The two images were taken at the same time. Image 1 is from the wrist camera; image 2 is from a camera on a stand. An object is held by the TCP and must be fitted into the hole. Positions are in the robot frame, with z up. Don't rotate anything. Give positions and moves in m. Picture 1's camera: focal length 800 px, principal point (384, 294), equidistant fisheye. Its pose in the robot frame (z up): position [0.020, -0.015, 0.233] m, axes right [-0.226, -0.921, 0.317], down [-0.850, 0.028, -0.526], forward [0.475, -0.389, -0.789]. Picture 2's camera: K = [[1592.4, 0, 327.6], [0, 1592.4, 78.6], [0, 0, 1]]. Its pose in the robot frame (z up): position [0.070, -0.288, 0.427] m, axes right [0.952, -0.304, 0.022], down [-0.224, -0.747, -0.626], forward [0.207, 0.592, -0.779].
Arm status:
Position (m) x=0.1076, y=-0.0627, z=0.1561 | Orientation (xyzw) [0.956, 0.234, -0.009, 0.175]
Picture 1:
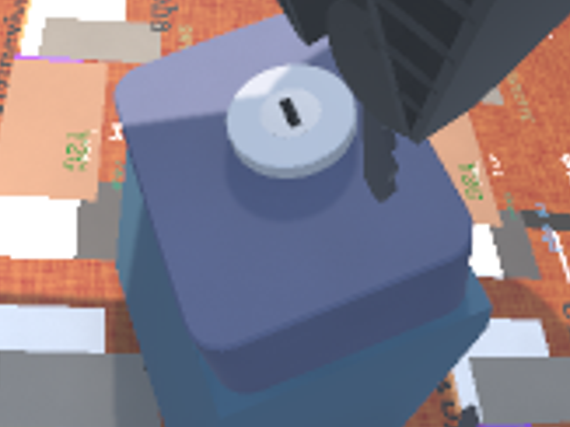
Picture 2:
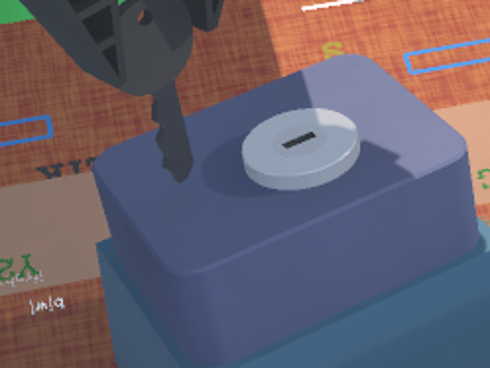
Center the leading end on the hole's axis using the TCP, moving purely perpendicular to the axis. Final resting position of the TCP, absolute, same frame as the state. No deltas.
x=0.1392, y=-0.0491, z=0.1531
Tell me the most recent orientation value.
[0.956, 0.234, -0.009, 0.175]
